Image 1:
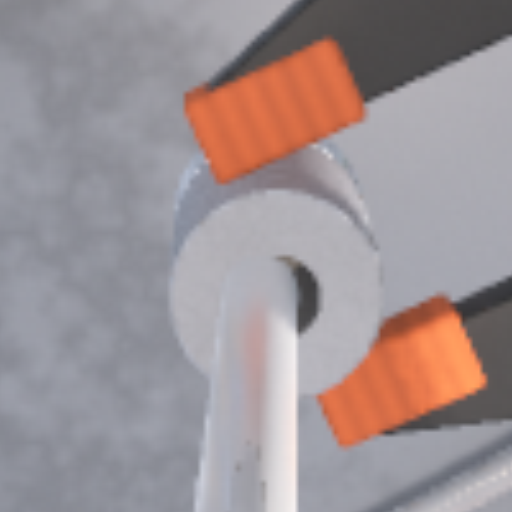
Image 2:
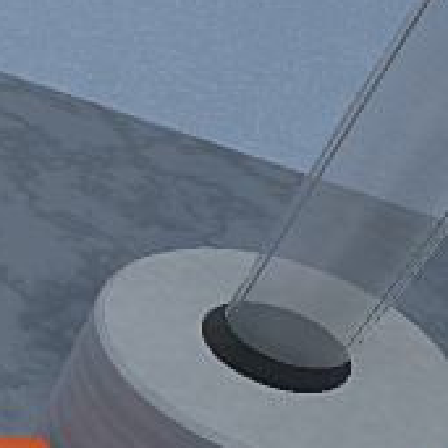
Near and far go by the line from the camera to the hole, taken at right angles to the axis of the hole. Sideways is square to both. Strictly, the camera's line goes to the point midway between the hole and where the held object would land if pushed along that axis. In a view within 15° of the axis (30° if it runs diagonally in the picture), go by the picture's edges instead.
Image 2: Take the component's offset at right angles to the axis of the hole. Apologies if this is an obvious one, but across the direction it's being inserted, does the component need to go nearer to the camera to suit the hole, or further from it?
nearer

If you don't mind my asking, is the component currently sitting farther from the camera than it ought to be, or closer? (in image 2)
farther

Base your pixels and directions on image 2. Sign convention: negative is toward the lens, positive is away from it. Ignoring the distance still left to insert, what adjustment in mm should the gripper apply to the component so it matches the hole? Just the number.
-1.7

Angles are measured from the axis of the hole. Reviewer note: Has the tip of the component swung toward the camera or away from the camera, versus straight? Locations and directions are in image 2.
The tip has swung 2° toward the camera.

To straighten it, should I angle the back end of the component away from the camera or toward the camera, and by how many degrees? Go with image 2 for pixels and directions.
Toward the camera, 2 degrees
